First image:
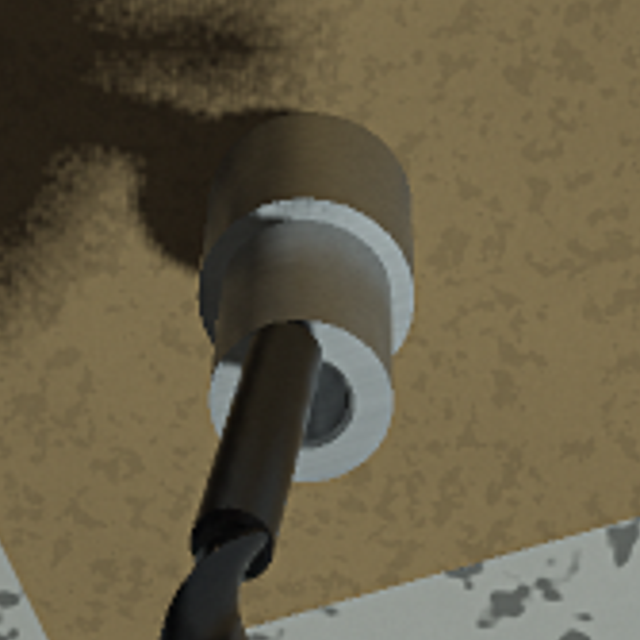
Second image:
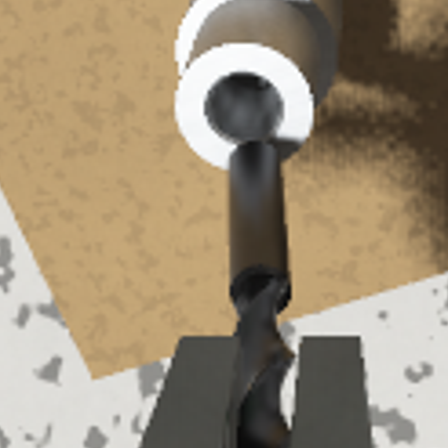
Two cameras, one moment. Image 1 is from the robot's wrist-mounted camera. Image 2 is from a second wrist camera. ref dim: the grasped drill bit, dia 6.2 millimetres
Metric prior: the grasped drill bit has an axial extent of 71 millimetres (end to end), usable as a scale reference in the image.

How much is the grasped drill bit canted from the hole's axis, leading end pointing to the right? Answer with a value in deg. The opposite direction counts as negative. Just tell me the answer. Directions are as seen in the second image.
-6

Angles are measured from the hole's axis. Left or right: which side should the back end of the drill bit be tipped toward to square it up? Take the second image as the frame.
Left

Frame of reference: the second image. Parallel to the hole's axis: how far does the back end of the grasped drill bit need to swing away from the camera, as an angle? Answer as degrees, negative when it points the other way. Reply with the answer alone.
-1

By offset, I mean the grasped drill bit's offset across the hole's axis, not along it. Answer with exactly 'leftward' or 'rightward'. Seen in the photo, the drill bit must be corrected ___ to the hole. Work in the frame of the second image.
leftward

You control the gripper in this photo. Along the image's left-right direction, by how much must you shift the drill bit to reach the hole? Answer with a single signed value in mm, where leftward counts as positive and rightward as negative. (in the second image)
+2 mm

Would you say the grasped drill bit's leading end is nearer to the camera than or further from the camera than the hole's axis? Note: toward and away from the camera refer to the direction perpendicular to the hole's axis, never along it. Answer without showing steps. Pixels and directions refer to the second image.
Further
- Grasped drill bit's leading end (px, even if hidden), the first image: (286,352)
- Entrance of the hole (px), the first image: (301,403)
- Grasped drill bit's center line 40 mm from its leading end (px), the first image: (214,608)
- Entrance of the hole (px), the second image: (244,108)
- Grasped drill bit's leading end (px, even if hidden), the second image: (254,163)
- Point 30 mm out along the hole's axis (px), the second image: (219,213)
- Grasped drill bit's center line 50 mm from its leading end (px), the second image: (265,387)
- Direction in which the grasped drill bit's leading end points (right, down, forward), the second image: [-0.10, -0.50, 0.86]
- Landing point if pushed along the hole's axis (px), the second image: (255,157)
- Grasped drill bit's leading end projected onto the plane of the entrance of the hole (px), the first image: (286,340)
